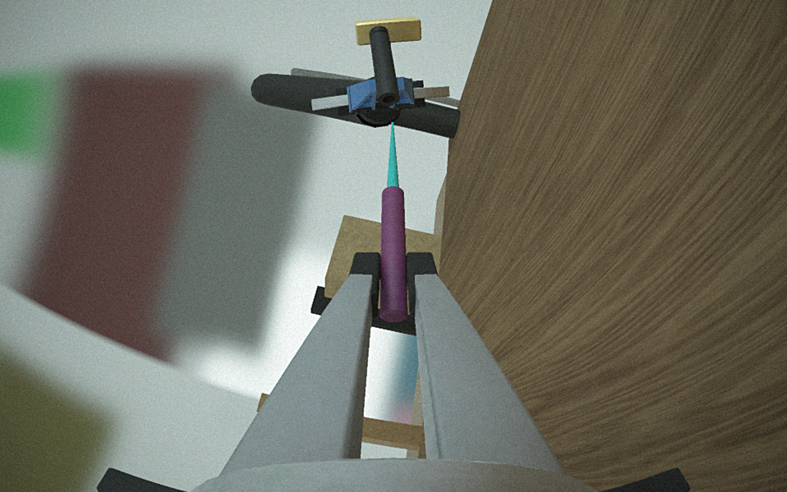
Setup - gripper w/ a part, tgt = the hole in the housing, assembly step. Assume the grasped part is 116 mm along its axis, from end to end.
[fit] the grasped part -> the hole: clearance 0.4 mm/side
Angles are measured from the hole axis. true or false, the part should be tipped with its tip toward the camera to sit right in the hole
true
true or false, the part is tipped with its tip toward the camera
false
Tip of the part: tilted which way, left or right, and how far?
5° to the right
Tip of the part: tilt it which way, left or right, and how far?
5° to the left
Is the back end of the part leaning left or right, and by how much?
Left, 5°
